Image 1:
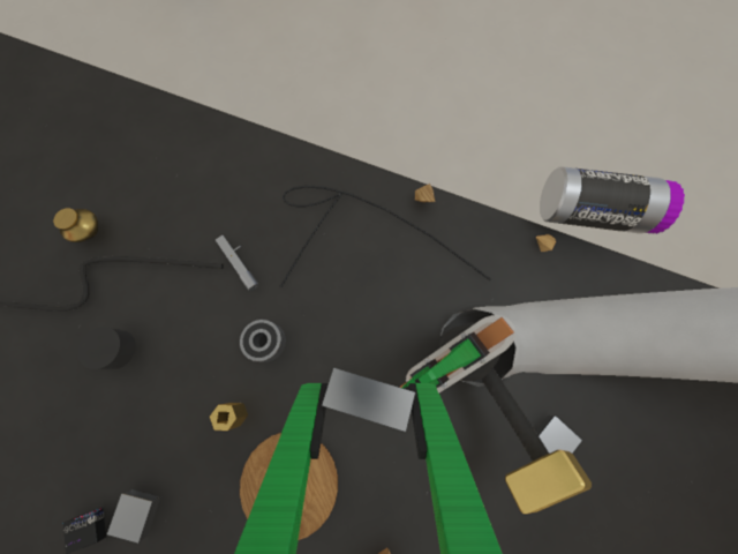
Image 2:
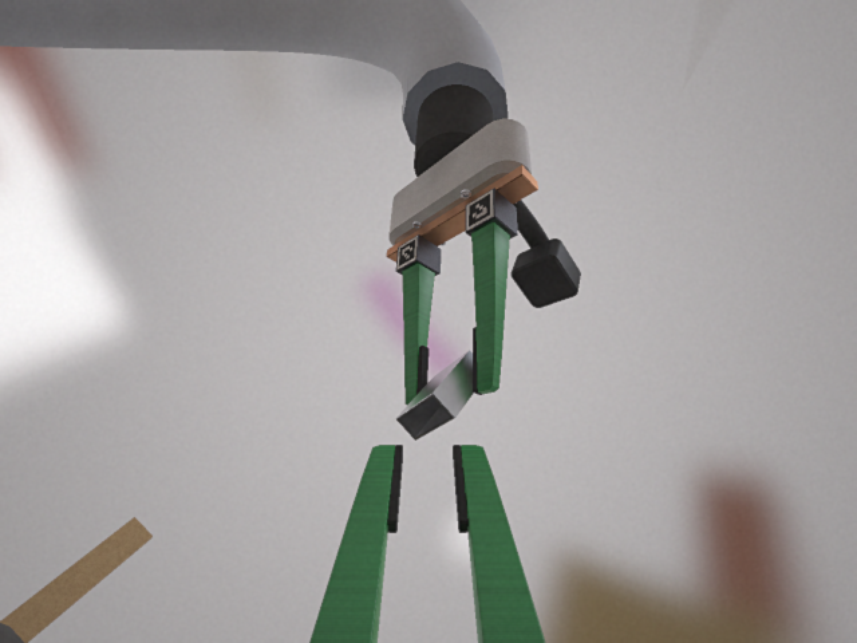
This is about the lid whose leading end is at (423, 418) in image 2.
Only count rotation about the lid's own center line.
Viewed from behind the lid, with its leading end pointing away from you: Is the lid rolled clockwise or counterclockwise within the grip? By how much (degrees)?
clockwise, 16°

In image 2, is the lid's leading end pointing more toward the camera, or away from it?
toward

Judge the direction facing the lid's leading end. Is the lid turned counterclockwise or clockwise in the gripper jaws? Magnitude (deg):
counterclockwise, 16°

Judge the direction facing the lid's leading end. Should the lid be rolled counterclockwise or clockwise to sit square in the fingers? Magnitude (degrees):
clockwise, 16°
